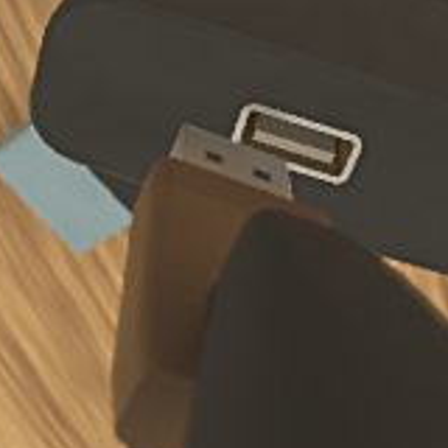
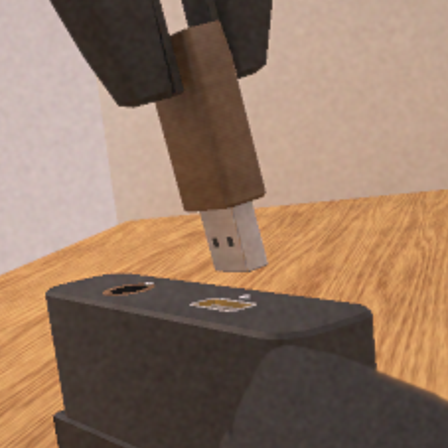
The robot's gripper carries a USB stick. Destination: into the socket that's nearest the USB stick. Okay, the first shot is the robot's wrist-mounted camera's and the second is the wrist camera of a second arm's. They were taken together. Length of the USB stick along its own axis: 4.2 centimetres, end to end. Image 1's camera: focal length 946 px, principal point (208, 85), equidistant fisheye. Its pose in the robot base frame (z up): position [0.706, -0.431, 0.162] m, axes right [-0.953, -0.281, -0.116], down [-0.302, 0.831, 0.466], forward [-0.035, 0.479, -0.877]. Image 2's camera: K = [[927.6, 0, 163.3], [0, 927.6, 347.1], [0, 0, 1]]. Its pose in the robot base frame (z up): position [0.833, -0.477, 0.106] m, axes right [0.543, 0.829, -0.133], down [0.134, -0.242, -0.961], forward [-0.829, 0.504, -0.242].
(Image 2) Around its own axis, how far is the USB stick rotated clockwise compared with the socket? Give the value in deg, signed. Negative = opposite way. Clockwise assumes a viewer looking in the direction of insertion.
6
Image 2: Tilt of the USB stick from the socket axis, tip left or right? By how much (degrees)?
right, 8 deg
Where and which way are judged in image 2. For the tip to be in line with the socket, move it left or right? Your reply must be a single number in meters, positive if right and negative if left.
-0.0042
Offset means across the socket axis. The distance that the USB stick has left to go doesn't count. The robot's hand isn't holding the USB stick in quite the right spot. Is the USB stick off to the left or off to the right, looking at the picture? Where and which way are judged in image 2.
It's off to the right.
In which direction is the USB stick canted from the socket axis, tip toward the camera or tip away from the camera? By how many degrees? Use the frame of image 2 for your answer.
0 deg
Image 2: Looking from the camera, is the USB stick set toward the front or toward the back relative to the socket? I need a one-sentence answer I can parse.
It is set toward the front.
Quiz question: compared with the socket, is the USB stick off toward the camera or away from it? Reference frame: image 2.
Toward it
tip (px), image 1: (228, 158)
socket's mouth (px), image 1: (296, 144)
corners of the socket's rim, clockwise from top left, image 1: (250, 108), (356, 142), (340, 178), (236, 146)
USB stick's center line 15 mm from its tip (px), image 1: (231, 233)
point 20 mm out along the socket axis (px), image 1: (288, 251)
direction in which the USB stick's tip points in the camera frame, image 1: [0.00, -0.40, 0.92]
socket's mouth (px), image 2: (222, 304)
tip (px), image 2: (241, 268)
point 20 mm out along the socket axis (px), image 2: (209, 199)
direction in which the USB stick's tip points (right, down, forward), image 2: [0.27, 0.94, 0.22]
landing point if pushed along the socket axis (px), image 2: (245, 308)
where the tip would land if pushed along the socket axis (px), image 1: (234, 123)
